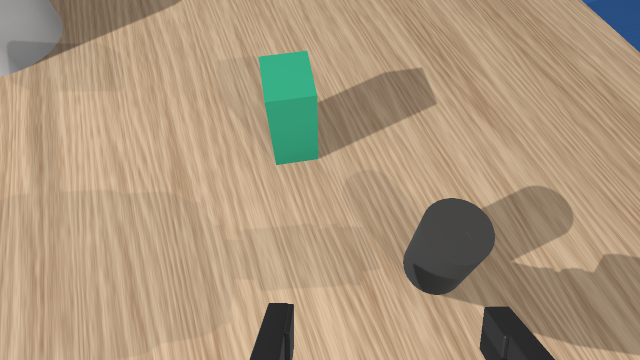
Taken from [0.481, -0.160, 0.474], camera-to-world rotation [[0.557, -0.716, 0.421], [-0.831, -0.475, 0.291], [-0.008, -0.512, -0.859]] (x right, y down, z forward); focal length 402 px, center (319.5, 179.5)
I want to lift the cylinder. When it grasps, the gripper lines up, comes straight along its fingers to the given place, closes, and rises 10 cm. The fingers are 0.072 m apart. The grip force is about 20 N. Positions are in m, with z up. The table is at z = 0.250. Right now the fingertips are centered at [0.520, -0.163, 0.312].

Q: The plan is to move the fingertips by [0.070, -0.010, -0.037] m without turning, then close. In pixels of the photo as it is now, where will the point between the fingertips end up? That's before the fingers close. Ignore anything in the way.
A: [459, 236]

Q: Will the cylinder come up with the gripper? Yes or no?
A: Yes

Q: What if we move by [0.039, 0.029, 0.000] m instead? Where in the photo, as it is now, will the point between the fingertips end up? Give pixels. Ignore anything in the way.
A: [372, 213]

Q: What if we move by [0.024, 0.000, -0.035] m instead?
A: [401, 297]

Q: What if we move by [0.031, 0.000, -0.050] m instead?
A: [402, 294]

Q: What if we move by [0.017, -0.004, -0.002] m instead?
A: [415, 297]
